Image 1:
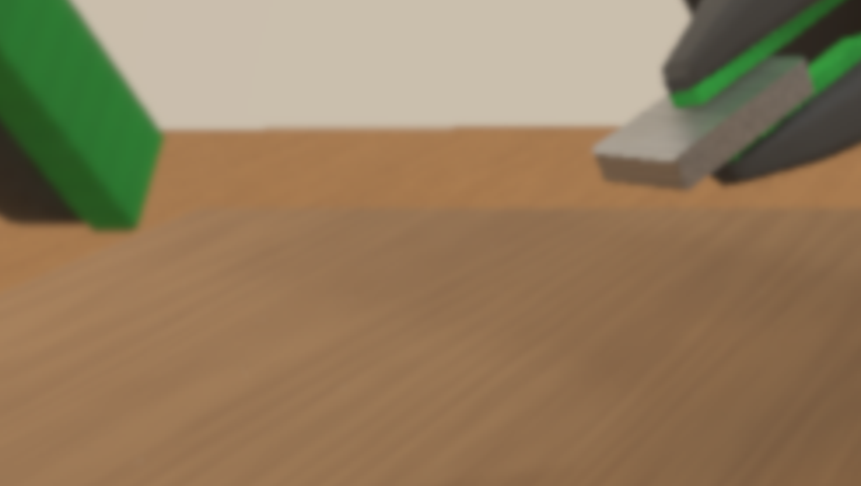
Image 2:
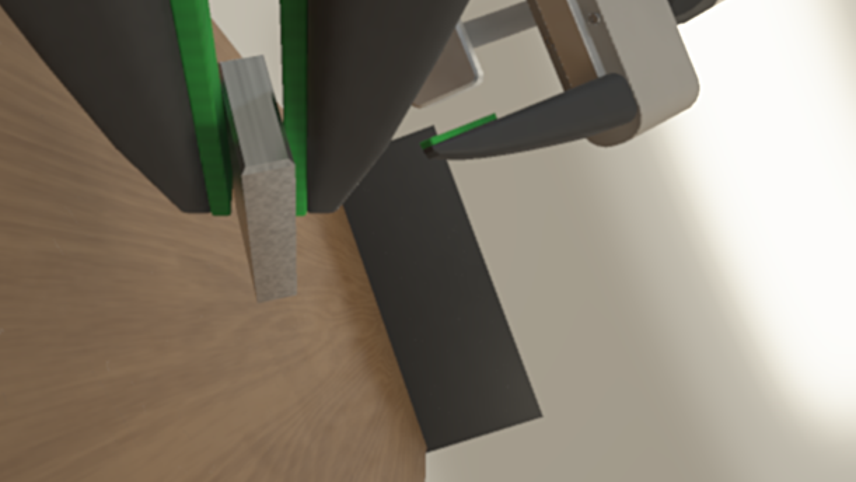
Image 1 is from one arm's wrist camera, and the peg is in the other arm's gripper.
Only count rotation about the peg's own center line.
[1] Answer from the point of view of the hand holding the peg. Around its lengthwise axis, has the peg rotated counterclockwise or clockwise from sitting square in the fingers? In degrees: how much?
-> Counterclockwise, 13.4°
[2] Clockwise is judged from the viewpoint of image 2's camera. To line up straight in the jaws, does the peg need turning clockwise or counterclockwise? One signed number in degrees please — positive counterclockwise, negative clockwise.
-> -13.4
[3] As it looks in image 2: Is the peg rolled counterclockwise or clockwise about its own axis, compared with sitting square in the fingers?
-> Counterclockwise
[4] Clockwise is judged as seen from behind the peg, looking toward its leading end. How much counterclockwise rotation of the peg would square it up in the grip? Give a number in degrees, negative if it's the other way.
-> -13.4
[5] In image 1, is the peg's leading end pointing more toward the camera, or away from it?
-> Toward
